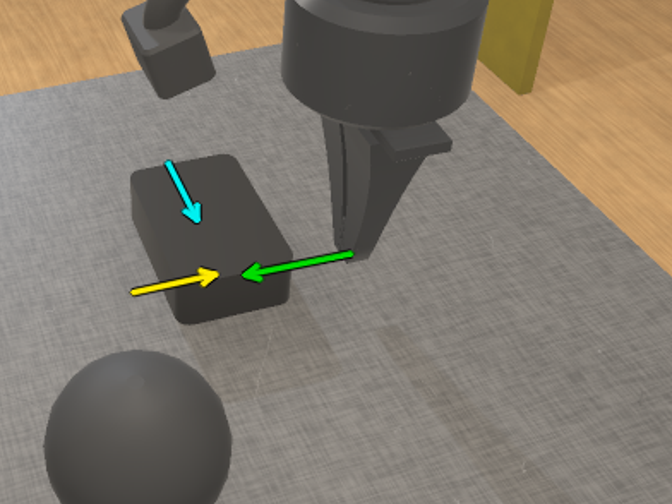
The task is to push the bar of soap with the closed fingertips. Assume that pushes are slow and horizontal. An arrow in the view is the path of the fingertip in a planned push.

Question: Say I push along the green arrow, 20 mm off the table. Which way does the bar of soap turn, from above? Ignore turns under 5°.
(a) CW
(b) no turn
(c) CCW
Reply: a
